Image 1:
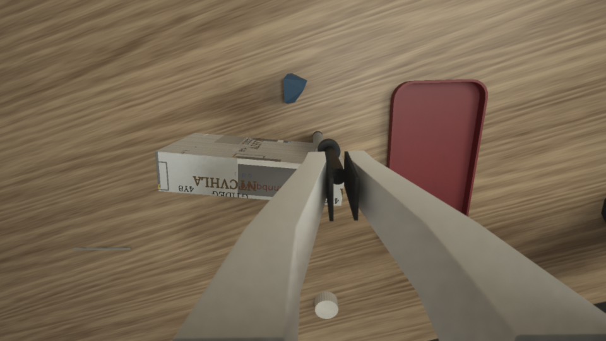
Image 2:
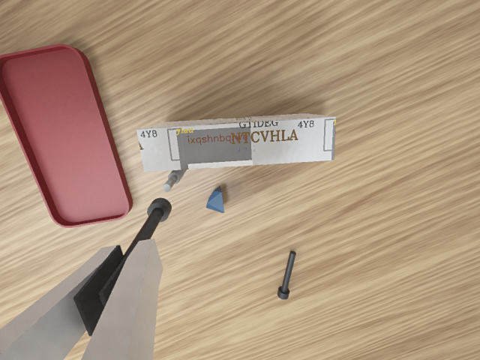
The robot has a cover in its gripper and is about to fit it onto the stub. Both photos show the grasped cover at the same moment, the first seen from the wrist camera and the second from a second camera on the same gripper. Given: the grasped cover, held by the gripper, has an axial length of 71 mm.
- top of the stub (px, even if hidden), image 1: (320, 162)
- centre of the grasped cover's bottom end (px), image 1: (328, 149)
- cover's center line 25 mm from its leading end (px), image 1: (330, 156)
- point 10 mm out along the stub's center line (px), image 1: (321, 166)
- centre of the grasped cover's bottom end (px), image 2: (161, 207)
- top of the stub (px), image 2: (166, 188)
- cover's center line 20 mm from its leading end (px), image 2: (154, 219)
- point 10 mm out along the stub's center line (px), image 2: (163, 192)
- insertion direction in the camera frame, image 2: [-0.02, -0.28, 0.96]
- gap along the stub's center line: 7.0 mm
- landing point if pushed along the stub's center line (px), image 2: (163, 203)
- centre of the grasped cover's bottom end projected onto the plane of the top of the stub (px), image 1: (327, 147)
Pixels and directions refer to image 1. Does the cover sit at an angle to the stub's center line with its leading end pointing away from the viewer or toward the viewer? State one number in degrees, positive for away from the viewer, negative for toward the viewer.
3
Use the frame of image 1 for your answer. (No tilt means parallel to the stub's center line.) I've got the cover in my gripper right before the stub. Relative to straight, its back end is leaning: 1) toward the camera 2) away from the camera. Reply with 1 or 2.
1
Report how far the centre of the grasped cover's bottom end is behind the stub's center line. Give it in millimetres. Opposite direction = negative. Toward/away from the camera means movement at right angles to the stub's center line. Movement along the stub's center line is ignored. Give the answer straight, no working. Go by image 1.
-11.6
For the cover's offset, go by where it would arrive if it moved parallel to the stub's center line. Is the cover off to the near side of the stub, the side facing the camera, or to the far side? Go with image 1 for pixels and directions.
near
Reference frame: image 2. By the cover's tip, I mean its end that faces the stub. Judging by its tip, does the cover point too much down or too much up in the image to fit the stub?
up
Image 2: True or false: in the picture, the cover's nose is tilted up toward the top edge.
True
